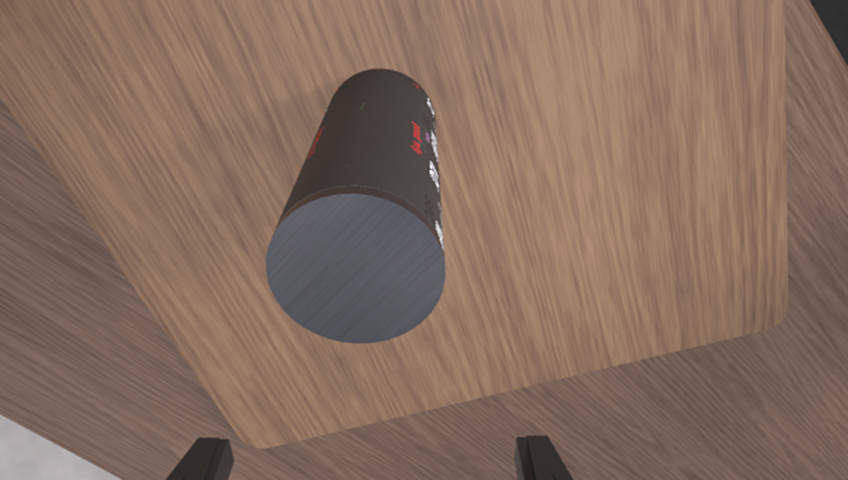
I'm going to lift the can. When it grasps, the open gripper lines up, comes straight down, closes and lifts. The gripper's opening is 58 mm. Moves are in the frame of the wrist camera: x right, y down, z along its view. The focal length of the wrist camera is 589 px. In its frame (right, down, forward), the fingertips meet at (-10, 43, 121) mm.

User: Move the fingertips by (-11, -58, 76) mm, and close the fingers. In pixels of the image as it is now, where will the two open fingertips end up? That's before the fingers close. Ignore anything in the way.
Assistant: (275, 196) and (448, 195)

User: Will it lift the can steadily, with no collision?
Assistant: Yes
